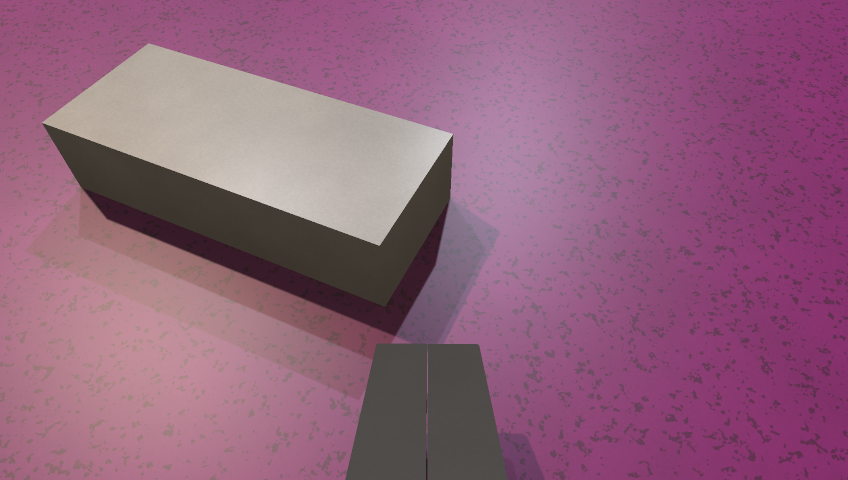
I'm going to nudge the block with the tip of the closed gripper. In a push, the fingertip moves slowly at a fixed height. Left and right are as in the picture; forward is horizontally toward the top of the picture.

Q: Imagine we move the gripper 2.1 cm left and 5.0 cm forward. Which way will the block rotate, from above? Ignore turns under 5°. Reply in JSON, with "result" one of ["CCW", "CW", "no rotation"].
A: {"result": "CCW"}
